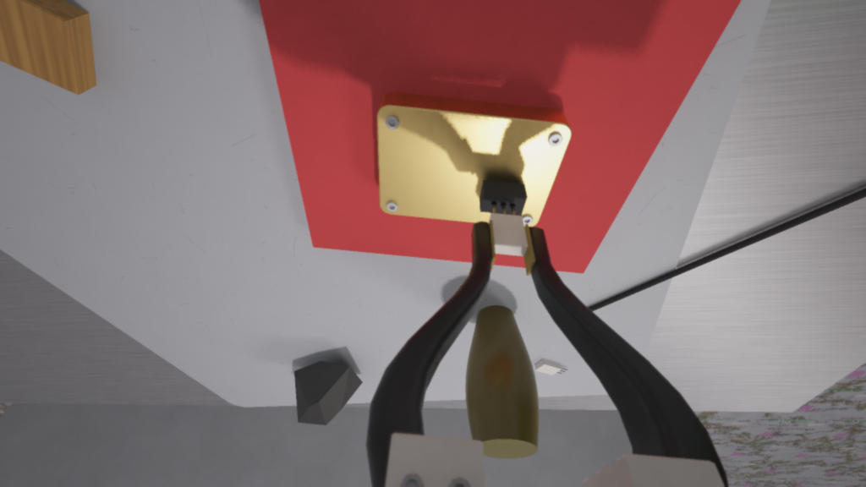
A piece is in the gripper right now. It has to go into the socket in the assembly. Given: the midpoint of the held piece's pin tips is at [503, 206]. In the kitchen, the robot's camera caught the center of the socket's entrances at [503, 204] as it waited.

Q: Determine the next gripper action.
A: It's lined up and straight, so push it straight in.

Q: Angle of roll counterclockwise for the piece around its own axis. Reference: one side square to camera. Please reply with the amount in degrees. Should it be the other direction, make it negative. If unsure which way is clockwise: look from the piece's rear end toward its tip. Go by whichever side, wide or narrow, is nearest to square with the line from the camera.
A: -18
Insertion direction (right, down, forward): [0.06, -0.70, 0.71]
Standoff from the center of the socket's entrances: 1.0 mm
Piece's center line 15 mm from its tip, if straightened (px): [506, 233]
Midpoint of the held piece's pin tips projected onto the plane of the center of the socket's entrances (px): [503, 204]
